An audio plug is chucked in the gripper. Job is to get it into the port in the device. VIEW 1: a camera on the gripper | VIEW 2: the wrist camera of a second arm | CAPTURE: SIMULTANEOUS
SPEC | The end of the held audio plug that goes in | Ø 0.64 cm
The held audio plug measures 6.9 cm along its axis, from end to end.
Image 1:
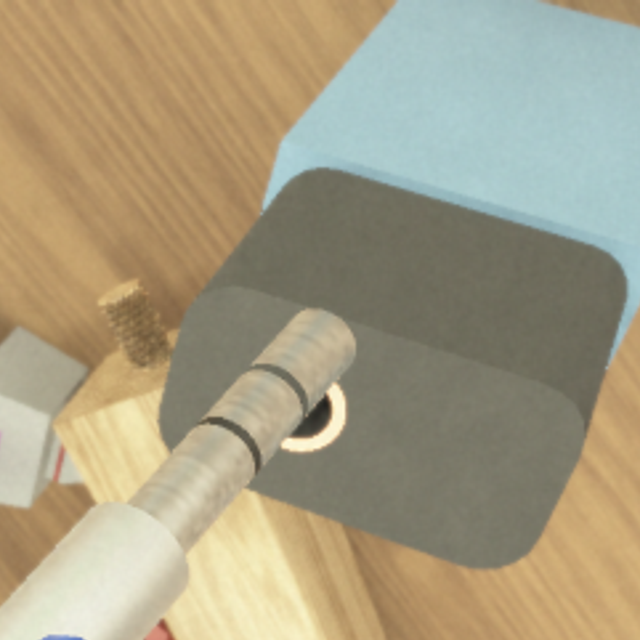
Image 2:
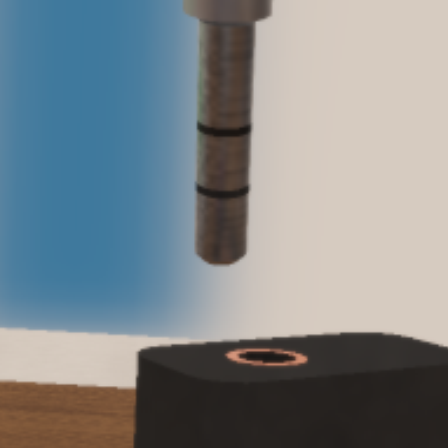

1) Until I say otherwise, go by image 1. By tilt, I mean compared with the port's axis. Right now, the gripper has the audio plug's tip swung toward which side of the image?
Right
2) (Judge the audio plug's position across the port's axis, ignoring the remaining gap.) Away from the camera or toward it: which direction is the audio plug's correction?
Away from the camera.
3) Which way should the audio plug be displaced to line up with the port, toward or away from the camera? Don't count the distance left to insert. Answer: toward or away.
away
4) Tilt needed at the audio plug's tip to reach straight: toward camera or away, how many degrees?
Away, 18°
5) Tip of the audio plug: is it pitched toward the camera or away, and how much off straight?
Toward, 18°
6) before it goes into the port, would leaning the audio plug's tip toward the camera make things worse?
yes
